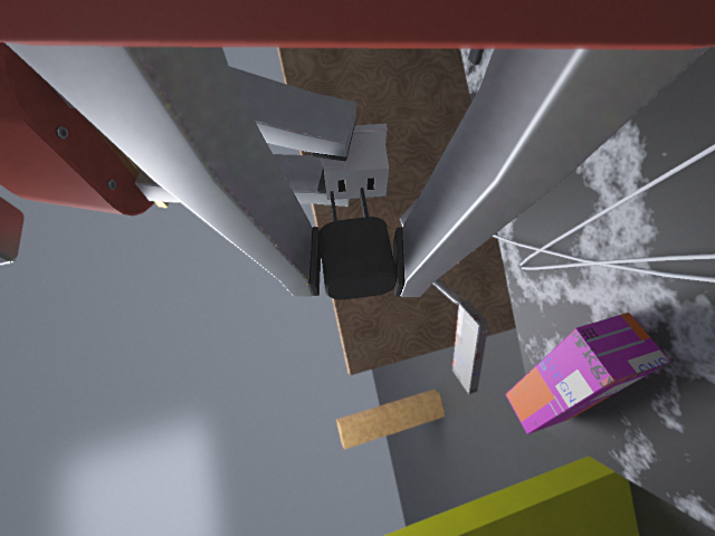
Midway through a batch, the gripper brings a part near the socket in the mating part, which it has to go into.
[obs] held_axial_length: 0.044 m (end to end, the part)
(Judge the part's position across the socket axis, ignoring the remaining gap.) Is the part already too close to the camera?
Yes

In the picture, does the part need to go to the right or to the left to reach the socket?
It needs to go to the right.

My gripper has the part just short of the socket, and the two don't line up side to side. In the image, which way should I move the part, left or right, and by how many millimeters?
Right, 4.6 mm

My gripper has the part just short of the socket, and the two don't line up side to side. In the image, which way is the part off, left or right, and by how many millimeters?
Left, 4.6 mm

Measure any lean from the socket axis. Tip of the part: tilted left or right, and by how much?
Left by 3°

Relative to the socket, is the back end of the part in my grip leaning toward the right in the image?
Yes

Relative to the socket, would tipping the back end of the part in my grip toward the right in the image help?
No
